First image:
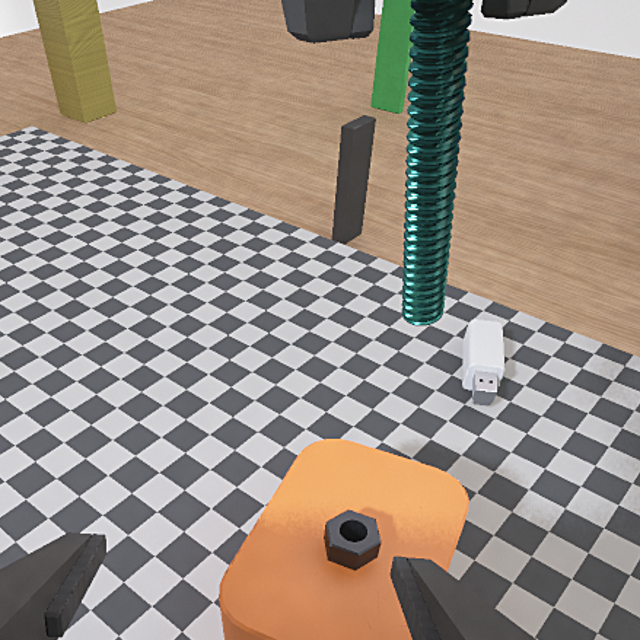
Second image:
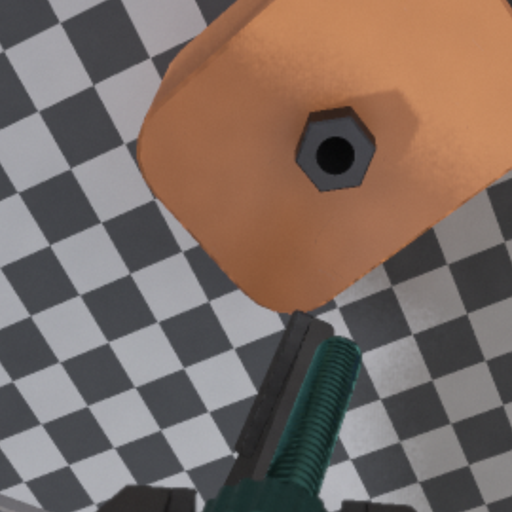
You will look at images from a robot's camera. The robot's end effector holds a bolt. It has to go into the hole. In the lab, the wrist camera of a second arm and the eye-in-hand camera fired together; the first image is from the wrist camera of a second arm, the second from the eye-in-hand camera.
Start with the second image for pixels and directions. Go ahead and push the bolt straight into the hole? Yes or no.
No. Swing the bolt's back end 10° to the right, pivoting on its tip. Move the bolt 6.0 mm nearer to the camera. Then push it straight in.
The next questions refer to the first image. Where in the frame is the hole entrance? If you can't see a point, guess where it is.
(353, 530)
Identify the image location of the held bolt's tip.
(422, 314)
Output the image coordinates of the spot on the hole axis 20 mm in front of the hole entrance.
(364, 471)
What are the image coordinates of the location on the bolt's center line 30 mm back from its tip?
(438, 63)
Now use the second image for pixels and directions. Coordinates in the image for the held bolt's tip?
(339, 356)
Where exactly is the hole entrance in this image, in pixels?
(335, 155)
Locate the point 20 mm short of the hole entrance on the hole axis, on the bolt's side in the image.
(336, 198)
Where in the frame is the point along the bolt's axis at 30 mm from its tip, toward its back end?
(289, 491)
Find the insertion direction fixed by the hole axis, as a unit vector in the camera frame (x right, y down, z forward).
[0.03, -0.55, 0.83]
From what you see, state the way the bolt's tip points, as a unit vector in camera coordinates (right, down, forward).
[0.21, -0.53, 0.82]
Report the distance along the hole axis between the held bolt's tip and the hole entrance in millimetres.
59.0 mm
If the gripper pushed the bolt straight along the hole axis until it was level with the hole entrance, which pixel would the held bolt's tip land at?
(334, 191)
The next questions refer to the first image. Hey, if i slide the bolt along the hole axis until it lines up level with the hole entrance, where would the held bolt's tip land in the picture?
(367, 550)
